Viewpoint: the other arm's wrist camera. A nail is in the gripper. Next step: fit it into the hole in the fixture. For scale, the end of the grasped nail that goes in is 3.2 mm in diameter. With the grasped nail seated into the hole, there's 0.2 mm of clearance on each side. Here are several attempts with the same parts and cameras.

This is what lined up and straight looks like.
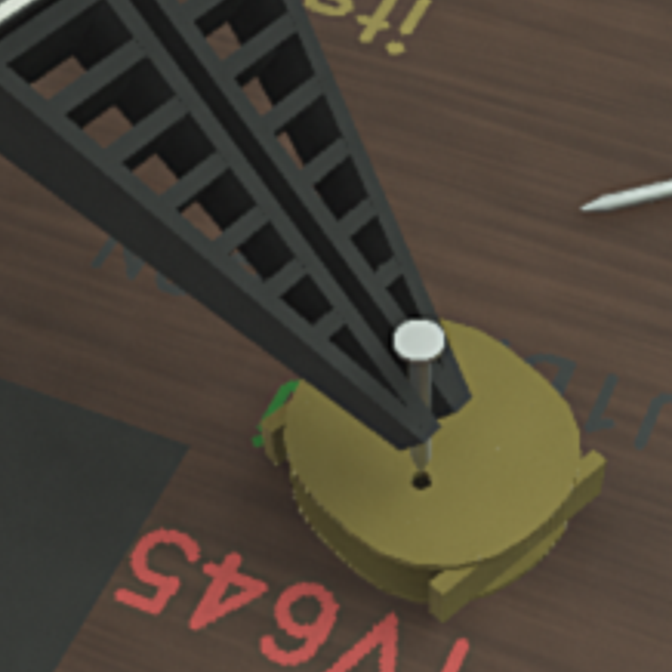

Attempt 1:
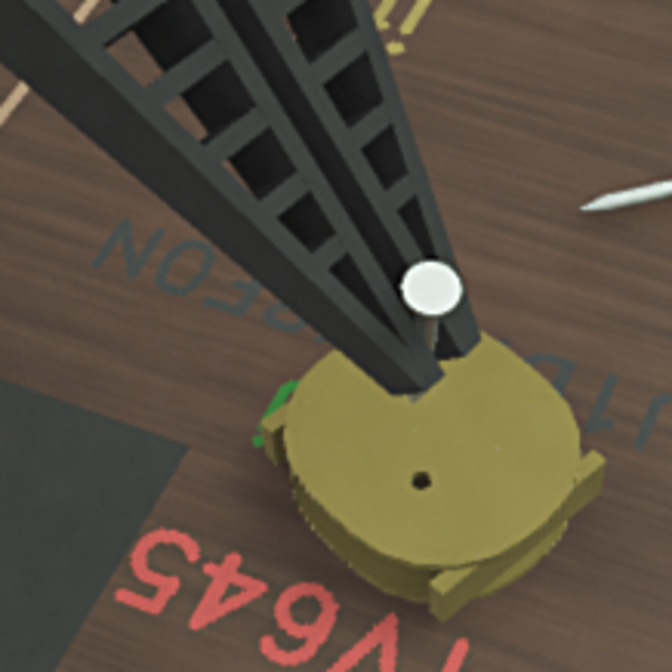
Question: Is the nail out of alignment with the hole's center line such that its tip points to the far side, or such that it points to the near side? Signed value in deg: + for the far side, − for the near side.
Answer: 11.9
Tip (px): (412, 402)
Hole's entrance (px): (421, 480)

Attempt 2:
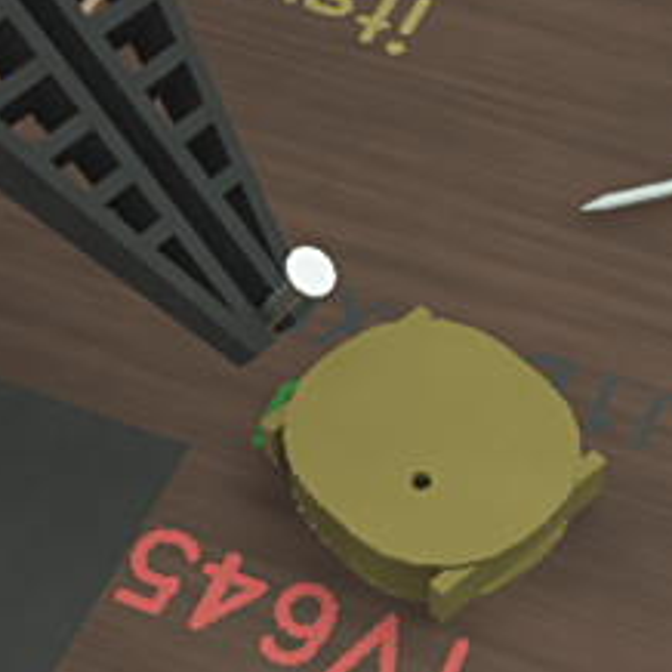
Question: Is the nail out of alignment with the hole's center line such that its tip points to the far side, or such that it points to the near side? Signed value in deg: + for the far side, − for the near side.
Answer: 16.9
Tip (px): (225, 362)
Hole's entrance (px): (421, 480)

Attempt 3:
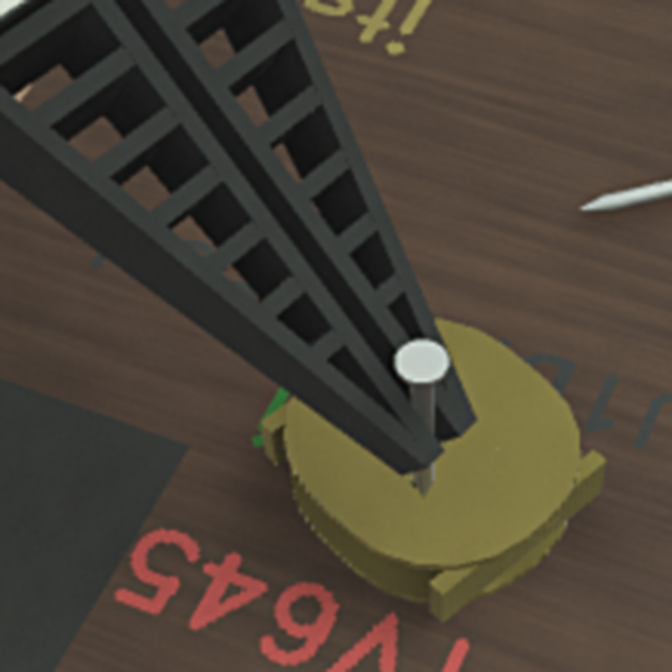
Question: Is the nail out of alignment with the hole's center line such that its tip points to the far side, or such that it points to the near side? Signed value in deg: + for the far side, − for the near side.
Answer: 0.0
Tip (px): (423, 496)
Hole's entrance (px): (421, 480)

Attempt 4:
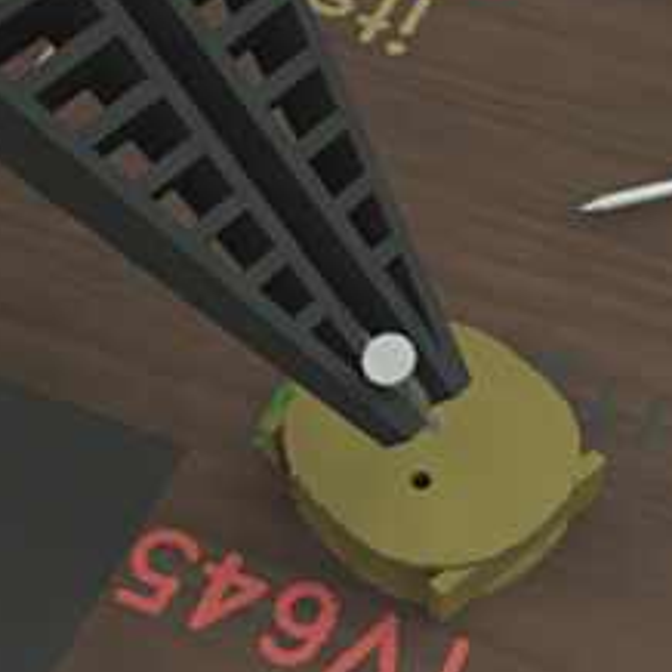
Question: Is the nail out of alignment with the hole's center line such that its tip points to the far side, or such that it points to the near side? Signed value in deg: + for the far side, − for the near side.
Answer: 17.8
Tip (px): (438, 431)
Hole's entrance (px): (421, 480)

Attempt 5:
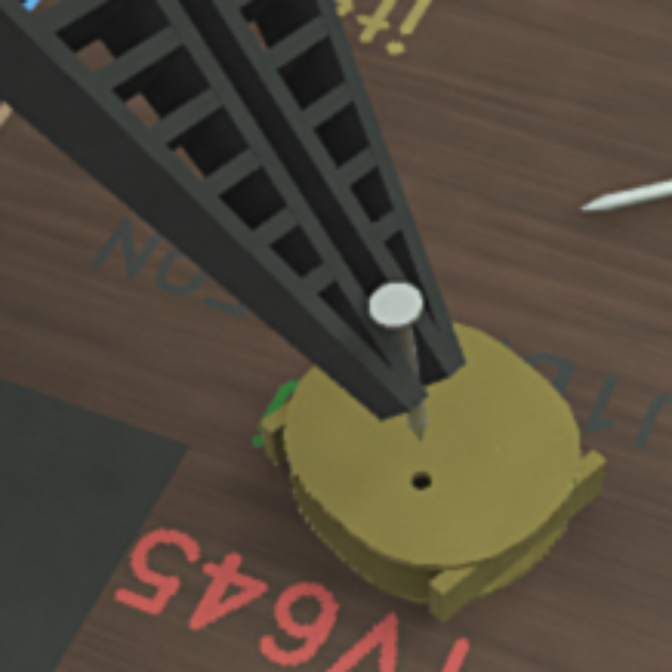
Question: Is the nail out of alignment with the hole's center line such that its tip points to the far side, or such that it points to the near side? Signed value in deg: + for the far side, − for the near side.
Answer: 2.1
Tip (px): (421, 439)
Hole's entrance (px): (421, 480)

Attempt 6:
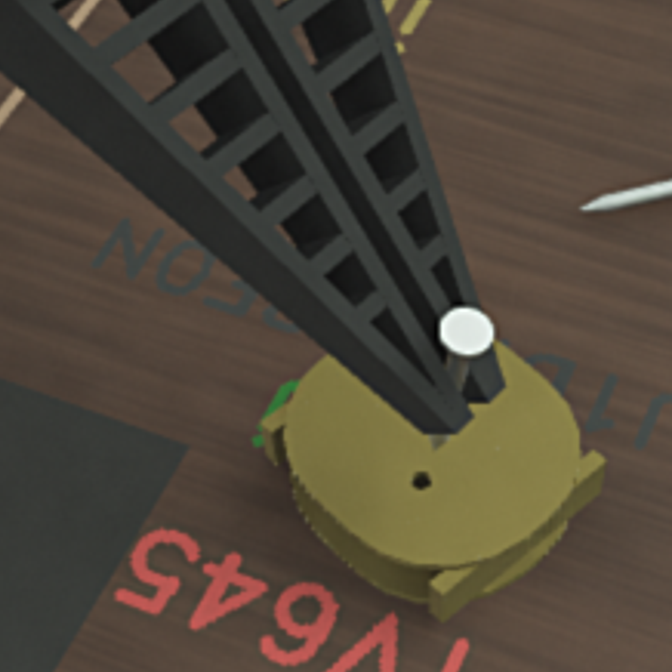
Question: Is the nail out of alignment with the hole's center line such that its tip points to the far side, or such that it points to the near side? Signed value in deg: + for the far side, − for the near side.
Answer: 6.4
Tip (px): (434, 449)
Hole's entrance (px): (421, 480)

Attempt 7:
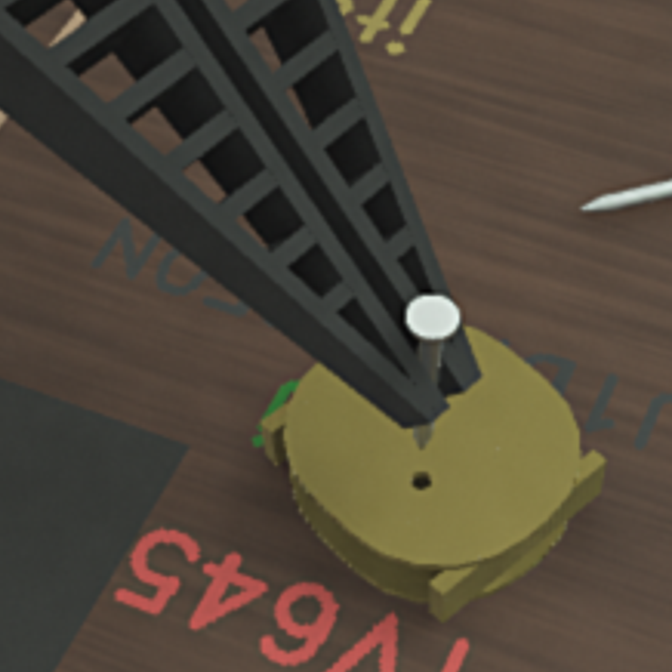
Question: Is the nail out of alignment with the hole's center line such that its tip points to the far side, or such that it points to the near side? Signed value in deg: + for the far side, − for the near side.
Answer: 2.8
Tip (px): (421, 449)
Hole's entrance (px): (421, 480)
